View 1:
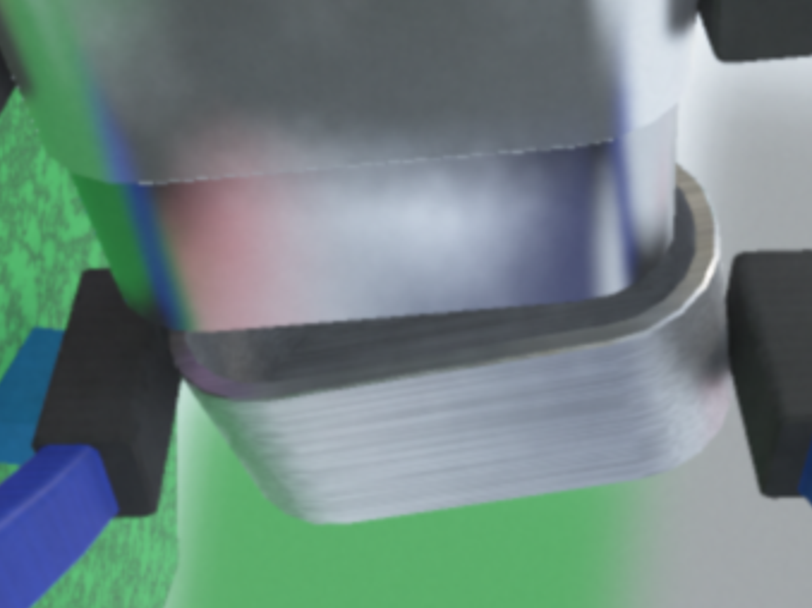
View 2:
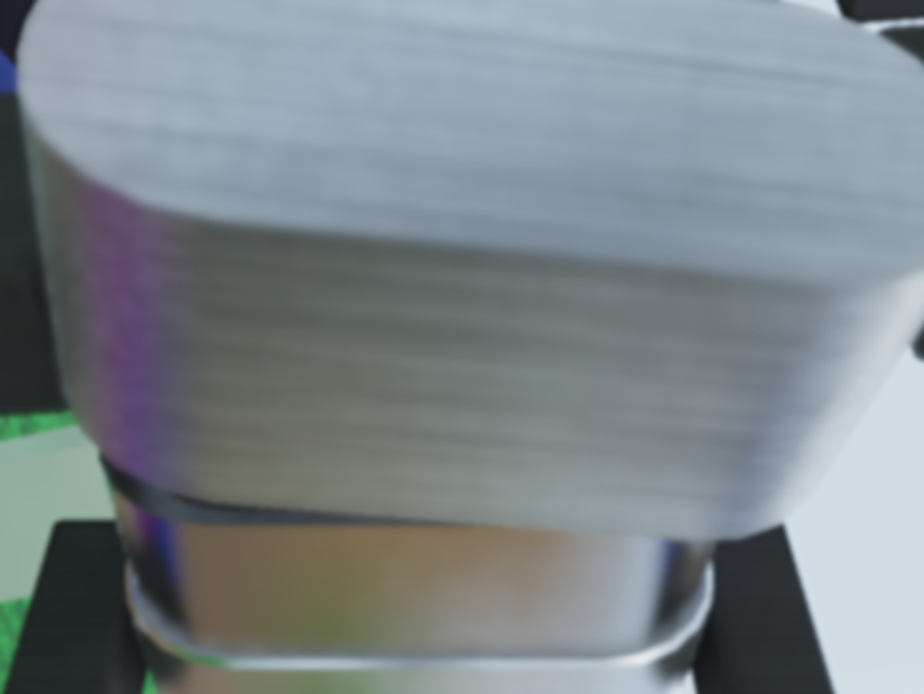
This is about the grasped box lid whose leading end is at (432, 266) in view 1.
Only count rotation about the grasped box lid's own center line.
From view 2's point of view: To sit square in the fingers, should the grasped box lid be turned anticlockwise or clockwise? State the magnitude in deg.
Anticlockwise, 1°
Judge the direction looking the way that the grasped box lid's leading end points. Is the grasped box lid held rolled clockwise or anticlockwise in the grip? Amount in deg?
Clockwise, 1°
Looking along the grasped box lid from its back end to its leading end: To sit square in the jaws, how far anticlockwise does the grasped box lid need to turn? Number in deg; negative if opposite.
1
